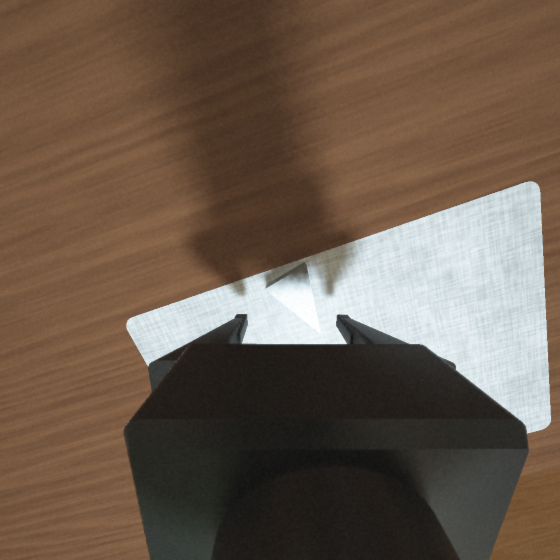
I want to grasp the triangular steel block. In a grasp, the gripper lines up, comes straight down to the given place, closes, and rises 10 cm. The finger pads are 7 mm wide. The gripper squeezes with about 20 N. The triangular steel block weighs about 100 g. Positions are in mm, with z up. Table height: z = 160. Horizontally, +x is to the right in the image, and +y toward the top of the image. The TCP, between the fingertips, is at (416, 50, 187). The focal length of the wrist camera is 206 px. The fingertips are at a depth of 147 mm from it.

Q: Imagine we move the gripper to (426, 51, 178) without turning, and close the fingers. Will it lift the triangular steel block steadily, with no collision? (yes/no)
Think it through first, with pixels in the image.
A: Open fingertips: (263, 313) and (346, 313)
Their height above the table: 18 mm
Way in: clear.
Between the pads: nothing. They close 5 mm short of it.
Answer: no

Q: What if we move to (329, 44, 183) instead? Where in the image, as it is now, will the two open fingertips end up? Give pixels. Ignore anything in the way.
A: (129, 326) and (215, 326)

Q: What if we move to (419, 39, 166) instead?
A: (255, 321) and (331, 322)

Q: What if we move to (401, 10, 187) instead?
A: (229, 369) and (312, 369)
